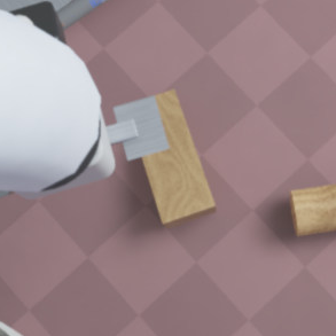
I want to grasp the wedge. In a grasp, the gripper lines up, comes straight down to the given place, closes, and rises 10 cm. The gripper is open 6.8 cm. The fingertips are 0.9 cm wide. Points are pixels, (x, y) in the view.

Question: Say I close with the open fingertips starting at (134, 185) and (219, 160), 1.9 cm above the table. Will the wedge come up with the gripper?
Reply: Yes.
